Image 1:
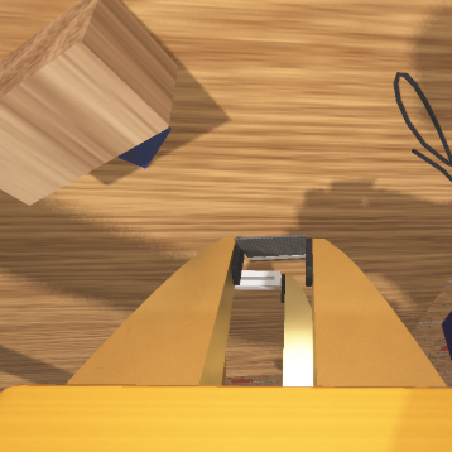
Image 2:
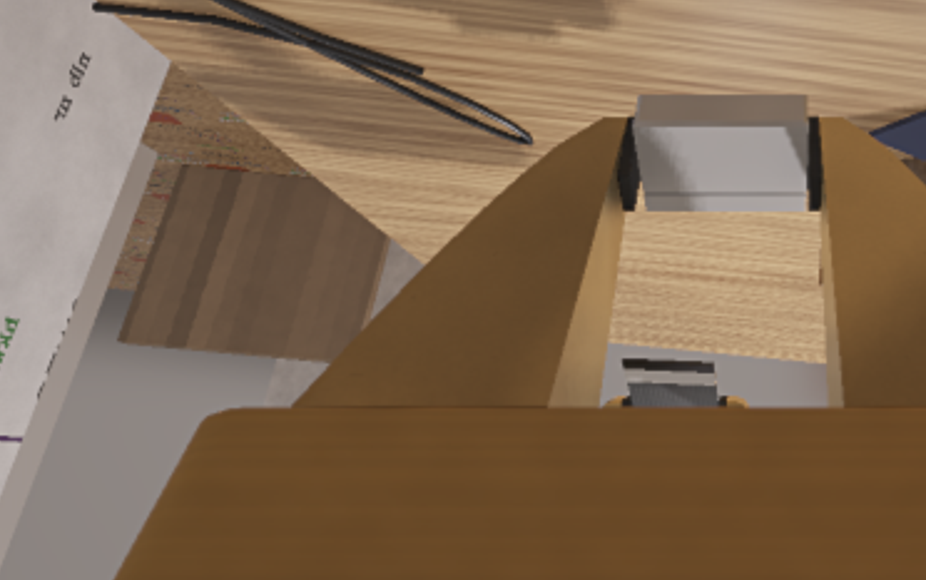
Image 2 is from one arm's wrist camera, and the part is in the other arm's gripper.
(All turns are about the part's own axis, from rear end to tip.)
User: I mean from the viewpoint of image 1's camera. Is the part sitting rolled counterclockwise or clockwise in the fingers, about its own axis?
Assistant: counterclockwise
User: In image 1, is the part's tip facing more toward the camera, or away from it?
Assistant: away
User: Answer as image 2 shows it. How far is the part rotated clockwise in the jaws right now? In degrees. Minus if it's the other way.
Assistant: 3.4
